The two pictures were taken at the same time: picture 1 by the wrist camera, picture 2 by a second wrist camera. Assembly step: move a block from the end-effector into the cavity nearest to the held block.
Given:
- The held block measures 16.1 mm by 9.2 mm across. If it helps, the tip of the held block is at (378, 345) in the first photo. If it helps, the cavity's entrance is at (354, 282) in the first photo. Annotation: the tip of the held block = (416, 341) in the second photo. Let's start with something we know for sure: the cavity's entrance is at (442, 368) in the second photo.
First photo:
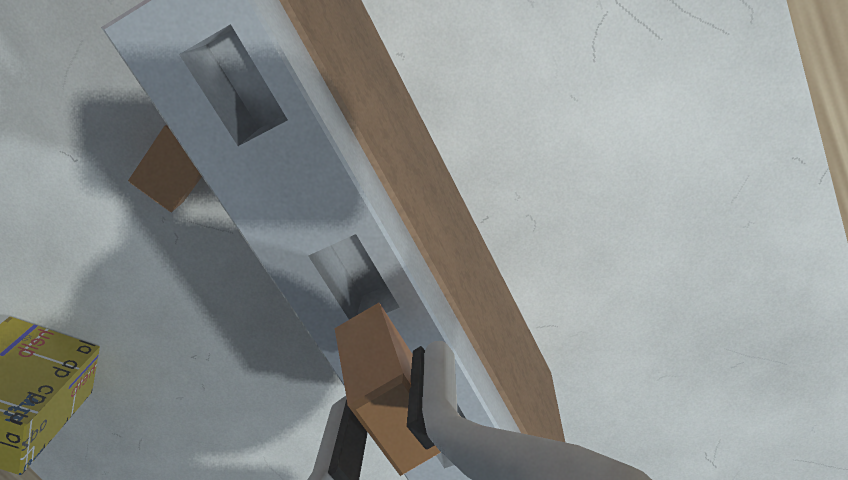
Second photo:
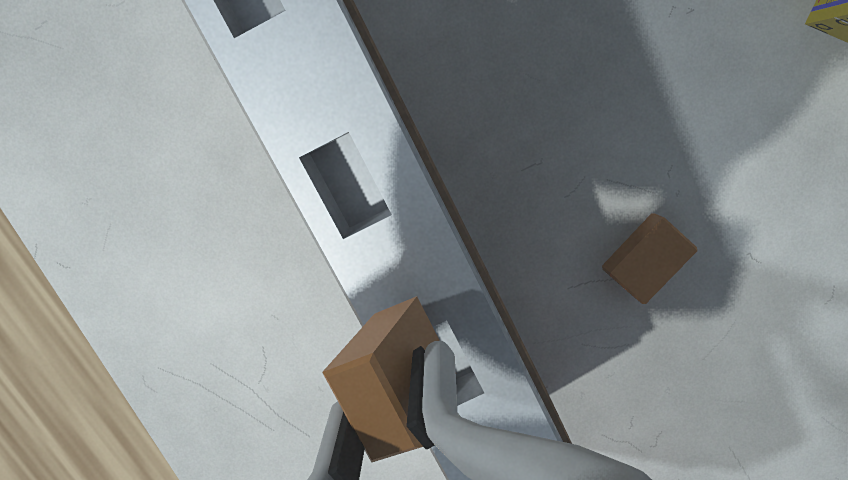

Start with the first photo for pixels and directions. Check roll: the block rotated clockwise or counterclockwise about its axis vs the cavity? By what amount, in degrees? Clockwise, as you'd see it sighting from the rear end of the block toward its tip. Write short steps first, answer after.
Across its tip, its midline runs from (360, 356) to (395, 335)
Matched to the cavity, that would run from (360, 355) to (395, 335)
So it's rolled about 0°
Answer: 0°
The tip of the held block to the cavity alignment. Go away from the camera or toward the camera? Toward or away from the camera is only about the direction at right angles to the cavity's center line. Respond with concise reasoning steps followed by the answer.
The first photo: tip at (378, 345), cavity at (354, 282)
The second photo: tip at (416, 341), cavity at (442, 368)
Let g be the gap along the axis, d the offset away from the first photo's camera, and s the offset to the right in the first photo
s ≈ 7.4 mm
In the first photo it looks 9.8 mm out along the axis: 0.51 g + 0.86 d - 0.05 s = 9.8
In the second photo it looks -5.3 mm out along the axis: 0.4 g - 0.85 d - 0.34 s = -5.3
Solving: g = 8.0 mm, d = 7.1 mm
Answer: Toward
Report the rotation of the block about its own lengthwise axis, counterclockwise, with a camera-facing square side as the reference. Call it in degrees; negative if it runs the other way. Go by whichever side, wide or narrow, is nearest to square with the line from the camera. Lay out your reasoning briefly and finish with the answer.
Across its tip, its midline runs from (360, 356) to (395, 335)
Square to the camera, that would run from (358, 351) to (397, 339)
So it's rolled about 15° counterclockwise
Answer: 15
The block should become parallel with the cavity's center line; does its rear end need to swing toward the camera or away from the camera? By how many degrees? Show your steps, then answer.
Tip at (378, 345)
20 mm back along its center line: (396, 410)
If it were straight, that would be at (361, 419)
The difference has a component of 14.3 px toward the camera
At about 5.03 px/mm, that's 14.3 / 5.03 = 2.8 mm
Its rear end leans asin(2.8 / 20) = 8° that way, so its tip points away from the camera
Answer: 8° away
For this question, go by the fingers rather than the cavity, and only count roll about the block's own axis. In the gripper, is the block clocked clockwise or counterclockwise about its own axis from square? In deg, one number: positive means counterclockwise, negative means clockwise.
-8
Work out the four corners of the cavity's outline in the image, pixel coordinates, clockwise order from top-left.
(307, 255), (355, 233), (399, 307), (353, 326)
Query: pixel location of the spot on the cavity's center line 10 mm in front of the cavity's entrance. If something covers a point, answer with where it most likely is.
(345, 309)
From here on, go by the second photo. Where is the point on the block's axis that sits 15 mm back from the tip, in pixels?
(391, 380)
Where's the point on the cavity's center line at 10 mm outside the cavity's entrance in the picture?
(444, 390)
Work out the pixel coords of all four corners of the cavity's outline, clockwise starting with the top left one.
(399, 343), (446, 320), (484, 393), (438, 414)
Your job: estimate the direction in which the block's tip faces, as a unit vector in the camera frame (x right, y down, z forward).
[0.26, -0.27, 0.93]
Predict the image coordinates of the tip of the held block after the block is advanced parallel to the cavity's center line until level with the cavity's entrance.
(416, 326)
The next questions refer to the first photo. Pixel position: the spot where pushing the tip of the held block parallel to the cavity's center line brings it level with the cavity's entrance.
(383, 322)
